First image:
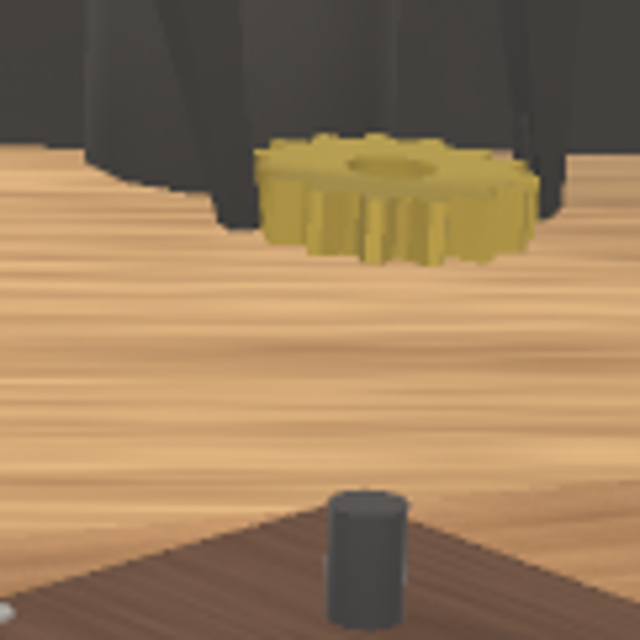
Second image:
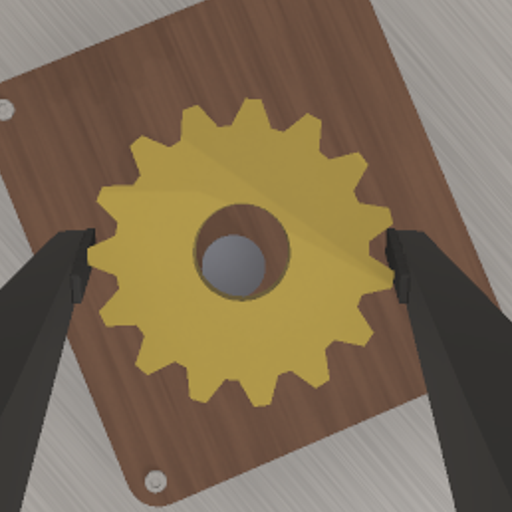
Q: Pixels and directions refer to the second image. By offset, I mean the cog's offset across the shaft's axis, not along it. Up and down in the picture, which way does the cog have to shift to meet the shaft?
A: Down

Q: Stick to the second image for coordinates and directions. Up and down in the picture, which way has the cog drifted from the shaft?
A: Up

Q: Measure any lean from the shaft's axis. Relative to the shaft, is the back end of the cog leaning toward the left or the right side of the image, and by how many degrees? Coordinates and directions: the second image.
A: Toward the left side, 2 degrees
